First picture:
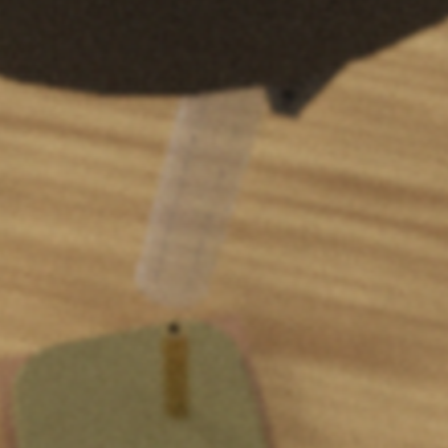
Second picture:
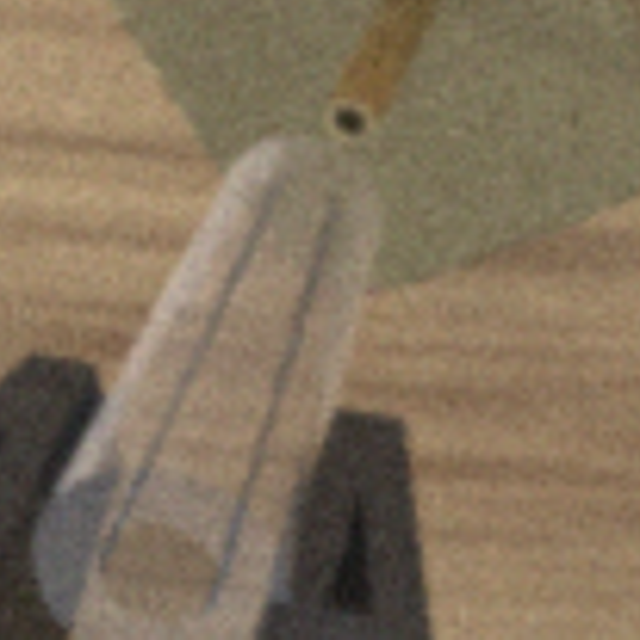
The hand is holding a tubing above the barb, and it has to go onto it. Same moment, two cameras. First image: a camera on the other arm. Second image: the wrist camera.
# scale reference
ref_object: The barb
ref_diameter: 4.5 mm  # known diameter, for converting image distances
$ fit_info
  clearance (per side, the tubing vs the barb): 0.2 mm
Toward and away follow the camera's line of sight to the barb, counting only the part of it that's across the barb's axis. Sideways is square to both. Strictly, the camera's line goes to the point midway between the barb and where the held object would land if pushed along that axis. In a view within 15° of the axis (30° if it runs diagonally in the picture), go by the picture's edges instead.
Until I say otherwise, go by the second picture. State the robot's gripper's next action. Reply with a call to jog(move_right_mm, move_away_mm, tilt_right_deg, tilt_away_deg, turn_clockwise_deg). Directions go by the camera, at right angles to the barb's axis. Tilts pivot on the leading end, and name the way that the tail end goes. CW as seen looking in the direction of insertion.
jog(0.2, -0.1, -2, 16, 0)
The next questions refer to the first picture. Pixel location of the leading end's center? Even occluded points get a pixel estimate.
(172, 282)
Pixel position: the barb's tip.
(174, 328)
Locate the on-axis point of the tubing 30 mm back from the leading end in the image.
(217, 124)
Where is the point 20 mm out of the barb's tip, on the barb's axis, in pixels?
(172, 253)
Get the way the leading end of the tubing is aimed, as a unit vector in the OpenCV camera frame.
[-0.21, 0.61, 0.76]
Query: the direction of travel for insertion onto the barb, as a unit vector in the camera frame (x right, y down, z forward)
[-0.01, 0.47, 0.88]
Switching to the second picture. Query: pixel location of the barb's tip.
(349, 121)
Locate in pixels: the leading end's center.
(301, 209)
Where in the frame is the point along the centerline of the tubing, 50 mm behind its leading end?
(168, 553)
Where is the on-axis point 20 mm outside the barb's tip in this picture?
(274, 269)
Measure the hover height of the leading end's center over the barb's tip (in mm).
13 mm
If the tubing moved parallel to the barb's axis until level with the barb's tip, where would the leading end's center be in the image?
(347, 121)
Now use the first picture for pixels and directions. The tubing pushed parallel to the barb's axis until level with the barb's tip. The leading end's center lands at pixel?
(173, 328)
